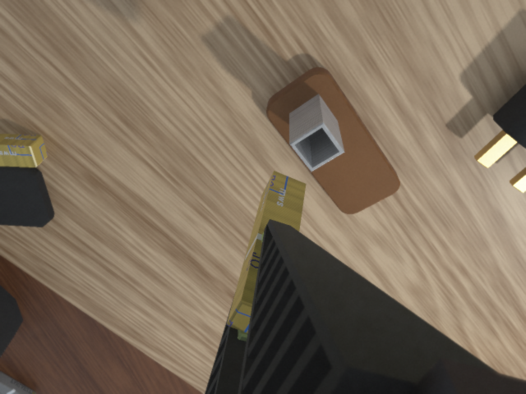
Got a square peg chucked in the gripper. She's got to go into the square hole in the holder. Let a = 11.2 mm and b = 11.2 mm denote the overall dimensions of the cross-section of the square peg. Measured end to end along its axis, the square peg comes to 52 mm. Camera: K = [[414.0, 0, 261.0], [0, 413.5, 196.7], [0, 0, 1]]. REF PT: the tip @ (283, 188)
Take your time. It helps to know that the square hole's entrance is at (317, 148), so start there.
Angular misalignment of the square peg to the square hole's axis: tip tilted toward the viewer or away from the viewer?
Toward
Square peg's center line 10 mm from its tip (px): (279, 207)

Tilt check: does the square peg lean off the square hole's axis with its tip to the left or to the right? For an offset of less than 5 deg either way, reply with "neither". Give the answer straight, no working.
Right

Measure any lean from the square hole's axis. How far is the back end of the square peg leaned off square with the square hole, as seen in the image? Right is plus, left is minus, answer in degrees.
-7°

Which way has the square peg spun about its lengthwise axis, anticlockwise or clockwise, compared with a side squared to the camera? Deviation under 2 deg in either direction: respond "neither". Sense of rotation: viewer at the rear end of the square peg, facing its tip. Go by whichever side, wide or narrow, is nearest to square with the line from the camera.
Clockwise
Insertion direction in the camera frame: [0.06, -0.56, 0.83]

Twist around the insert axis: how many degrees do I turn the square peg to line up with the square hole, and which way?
32°, clockwise

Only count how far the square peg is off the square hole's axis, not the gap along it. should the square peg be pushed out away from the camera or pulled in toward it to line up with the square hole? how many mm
pulled in toward the camera, 2.9 mm

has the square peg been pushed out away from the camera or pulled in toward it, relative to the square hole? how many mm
pushed out away from the camera, 2.9 mm

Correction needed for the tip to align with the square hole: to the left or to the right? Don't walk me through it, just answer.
Right
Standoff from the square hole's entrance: 21.6 mm
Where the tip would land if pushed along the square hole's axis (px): (284, 157)
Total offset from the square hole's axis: 12.3 mm
